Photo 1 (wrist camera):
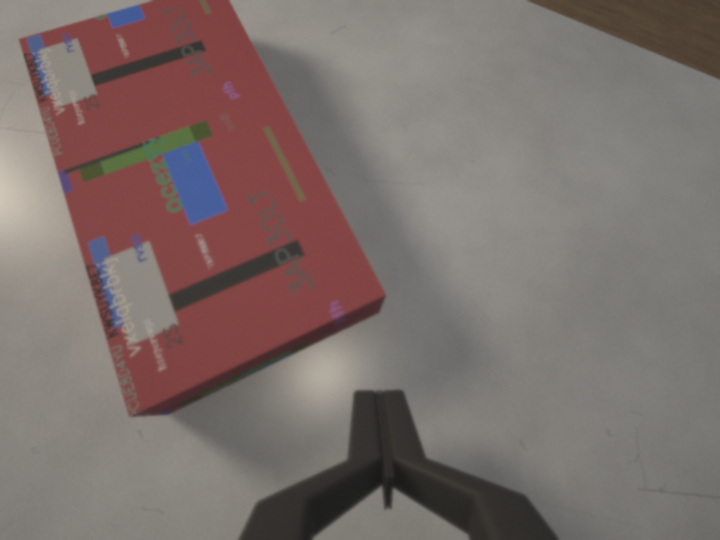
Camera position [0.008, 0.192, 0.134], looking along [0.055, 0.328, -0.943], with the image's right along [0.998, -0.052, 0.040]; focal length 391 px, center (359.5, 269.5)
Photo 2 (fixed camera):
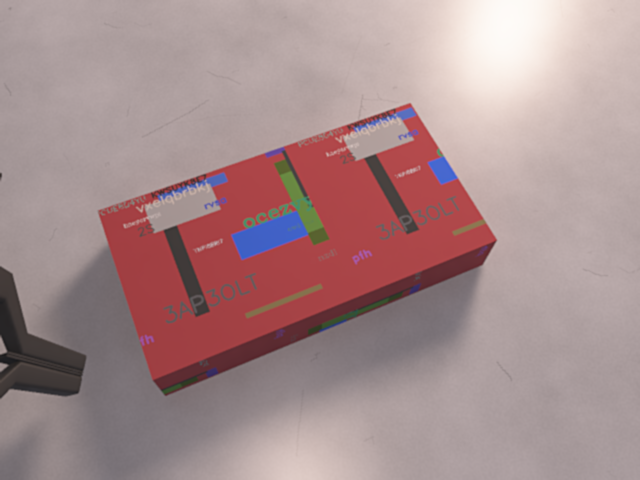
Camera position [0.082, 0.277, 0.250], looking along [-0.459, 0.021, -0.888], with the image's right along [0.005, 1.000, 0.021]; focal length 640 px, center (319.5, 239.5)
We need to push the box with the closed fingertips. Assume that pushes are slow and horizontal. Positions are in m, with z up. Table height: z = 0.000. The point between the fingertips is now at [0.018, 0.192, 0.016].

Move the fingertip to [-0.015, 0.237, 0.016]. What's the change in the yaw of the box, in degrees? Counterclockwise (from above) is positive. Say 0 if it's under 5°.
0

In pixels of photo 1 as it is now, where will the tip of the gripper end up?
[266, 262]

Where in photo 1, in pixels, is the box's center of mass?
[196, 174]

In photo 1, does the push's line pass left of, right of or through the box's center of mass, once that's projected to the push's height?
Through it

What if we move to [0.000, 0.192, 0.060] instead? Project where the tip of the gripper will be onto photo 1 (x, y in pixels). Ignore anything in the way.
[302, 407]
